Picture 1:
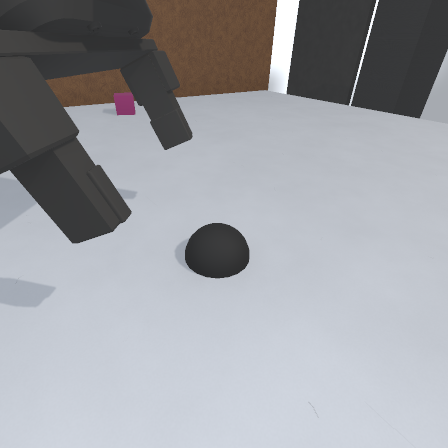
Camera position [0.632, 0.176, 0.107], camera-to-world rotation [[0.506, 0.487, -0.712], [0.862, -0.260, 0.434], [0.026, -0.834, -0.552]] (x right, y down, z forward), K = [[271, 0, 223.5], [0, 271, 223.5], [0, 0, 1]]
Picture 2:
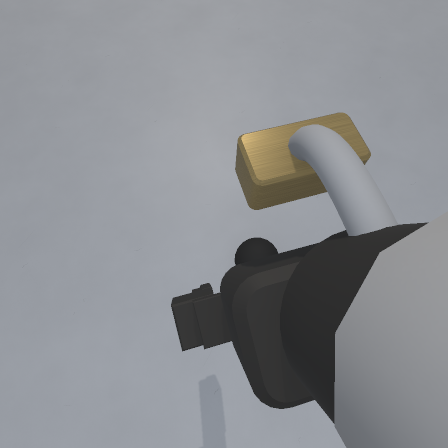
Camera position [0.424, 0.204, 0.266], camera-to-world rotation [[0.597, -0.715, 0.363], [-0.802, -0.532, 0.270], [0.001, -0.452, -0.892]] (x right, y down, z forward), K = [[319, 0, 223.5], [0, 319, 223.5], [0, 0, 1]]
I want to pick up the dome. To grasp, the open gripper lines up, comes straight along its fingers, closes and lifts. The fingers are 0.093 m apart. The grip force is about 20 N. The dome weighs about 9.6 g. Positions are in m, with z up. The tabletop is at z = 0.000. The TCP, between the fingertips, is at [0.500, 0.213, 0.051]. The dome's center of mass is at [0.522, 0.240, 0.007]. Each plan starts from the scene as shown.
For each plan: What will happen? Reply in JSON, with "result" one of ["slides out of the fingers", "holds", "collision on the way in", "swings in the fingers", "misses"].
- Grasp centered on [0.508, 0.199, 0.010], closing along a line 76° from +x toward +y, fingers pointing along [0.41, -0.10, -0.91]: {"result": "collision on the way in"}
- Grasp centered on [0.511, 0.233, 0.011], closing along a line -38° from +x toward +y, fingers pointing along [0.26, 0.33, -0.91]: {"result": "slides out of the fingers"}
